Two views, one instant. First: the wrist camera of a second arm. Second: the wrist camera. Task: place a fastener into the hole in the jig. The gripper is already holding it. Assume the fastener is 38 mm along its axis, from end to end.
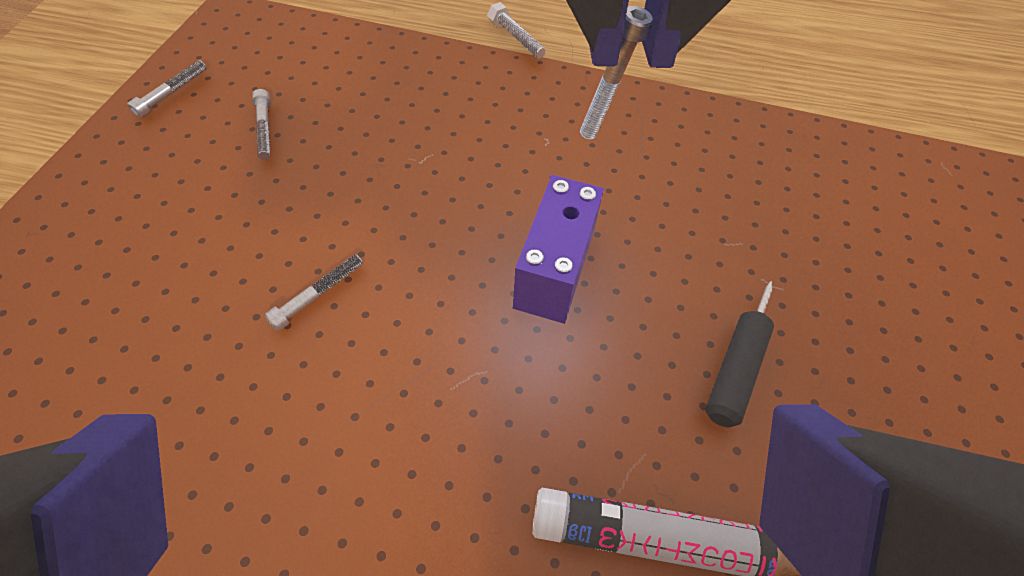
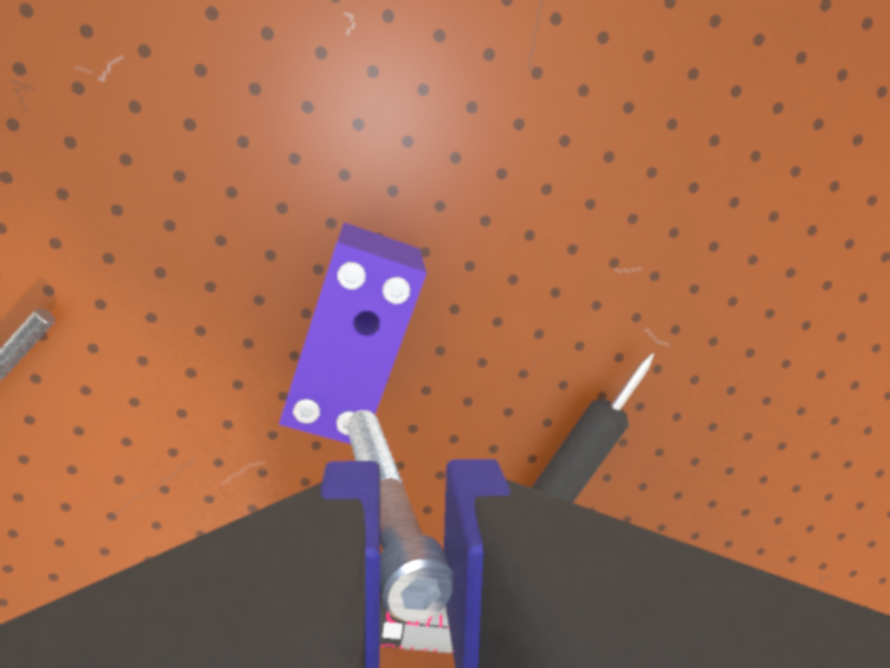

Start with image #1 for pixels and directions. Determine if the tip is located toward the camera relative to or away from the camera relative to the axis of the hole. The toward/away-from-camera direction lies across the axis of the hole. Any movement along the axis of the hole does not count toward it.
toward
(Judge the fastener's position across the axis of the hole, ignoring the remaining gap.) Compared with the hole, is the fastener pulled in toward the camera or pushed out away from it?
Pulled in
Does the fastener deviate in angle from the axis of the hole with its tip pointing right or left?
left
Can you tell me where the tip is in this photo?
(587,133)
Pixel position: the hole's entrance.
(571,212)
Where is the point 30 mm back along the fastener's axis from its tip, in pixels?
(626,44)
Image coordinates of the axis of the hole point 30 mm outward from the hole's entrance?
(582,148)
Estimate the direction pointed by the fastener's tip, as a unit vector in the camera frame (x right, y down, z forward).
[-0.21, 0.53, 0.82]
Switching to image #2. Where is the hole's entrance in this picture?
(366,324)
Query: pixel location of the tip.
(362,423)
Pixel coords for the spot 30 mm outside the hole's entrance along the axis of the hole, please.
(363,379)
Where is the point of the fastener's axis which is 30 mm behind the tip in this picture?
(403,543)
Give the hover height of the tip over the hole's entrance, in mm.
39.3 mm
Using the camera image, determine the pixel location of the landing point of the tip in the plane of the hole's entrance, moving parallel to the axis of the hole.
(366,339)
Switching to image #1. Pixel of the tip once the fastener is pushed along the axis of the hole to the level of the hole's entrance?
(571,220)
